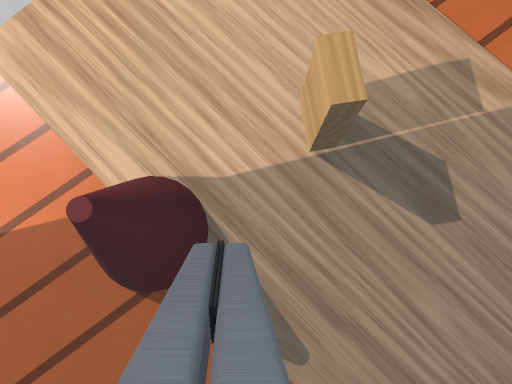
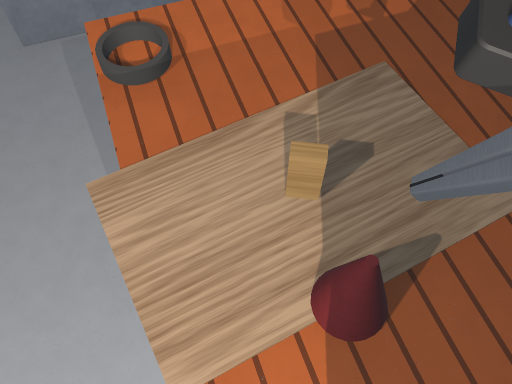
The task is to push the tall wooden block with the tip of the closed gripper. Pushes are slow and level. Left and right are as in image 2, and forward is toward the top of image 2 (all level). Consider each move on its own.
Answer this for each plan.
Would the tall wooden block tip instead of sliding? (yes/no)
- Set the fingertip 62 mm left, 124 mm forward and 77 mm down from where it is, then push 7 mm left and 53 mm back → yes
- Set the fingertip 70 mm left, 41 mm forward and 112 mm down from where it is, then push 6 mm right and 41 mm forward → no
